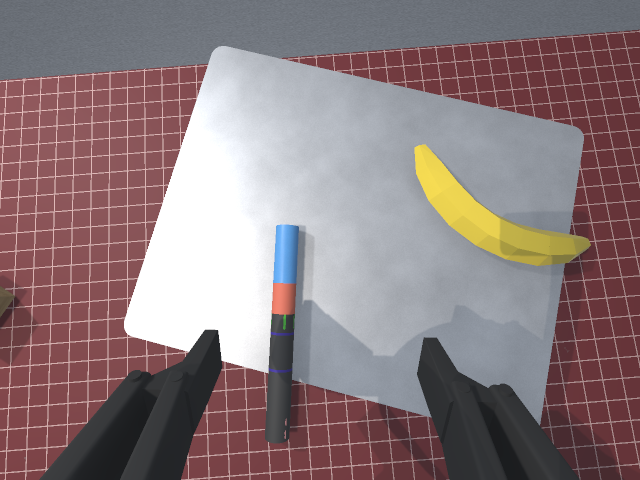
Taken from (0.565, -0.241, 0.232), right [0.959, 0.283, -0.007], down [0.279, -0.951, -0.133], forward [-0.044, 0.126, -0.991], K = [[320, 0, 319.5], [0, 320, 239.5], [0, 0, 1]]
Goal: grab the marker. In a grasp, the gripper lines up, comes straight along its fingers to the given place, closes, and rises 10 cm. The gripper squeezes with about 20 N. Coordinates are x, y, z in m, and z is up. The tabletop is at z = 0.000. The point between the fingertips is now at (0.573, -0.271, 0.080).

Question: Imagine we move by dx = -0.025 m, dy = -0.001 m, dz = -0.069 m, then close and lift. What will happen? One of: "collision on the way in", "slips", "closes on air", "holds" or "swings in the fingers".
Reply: holds

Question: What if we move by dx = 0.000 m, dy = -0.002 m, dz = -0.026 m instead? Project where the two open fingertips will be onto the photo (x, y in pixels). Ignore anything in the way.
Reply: (234, 342) and (404, 349)

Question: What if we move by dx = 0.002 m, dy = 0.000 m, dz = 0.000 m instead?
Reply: (225, 350) and (425, 358)

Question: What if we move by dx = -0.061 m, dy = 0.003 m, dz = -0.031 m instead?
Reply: (138, 300) and (300, 306)

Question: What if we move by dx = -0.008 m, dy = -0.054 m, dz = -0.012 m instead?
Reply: (176, 450) and (368, 458)
